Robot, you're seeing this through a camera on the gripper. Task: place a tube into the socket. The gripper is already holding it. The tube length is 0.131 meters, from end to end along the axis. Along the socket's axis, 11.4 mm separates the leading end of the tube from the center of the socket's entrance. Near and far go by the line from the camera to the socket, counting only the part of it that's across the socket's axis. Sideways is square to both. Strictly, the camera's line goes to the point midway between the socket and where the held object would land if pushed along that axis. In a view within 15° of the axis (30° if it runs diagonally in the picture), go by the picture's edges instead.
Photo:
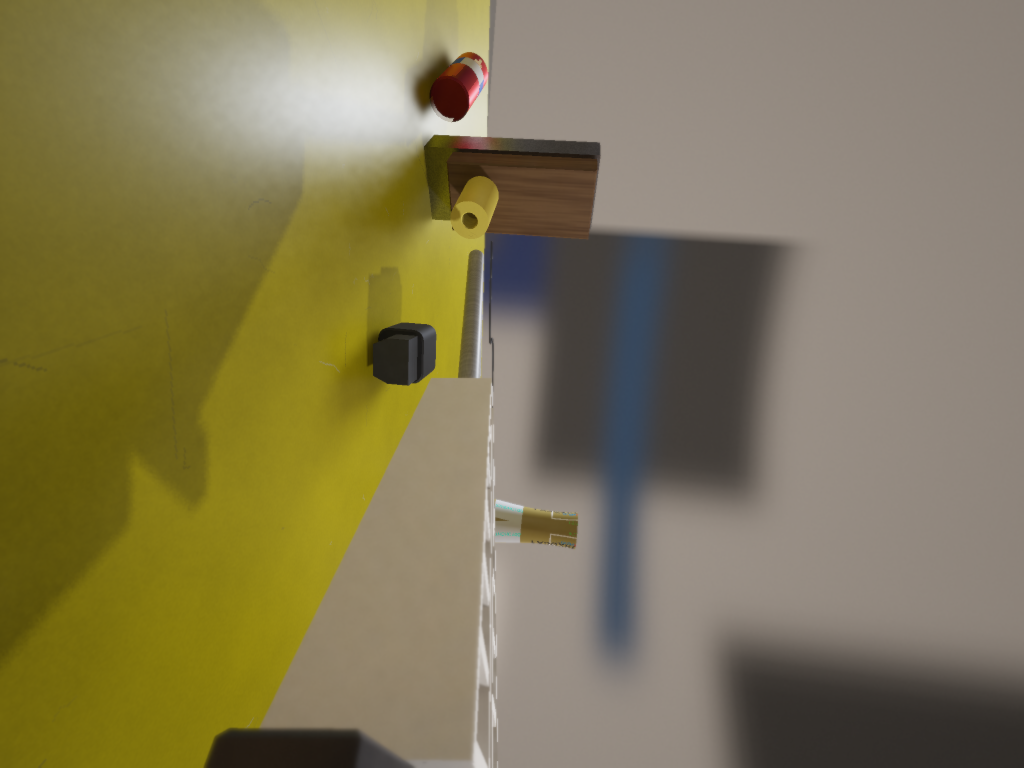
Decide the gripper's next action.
Swing the tube's back end 7° left and 7° to the far side, pivoting on its tip. Move the tube 9 mm left and 9 mm to the near side. Then guide it straight in.
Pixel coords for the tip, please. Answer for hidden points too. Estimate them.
[476, 256]
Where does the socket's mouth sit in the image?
[469, 220]
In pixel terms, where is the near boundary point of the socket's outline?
[472, 213]
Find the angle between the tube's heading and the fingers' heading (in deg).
6
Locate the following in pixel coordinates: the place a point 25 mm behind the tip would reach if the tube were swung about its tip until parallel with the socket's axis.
[465, 286]
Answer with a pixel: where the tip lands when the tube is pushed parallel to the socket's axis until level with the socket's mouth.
[480, 245]
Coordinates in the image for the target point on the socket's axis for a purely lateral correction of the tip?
[464, 231]
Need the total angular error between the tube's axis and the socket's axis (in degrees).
10
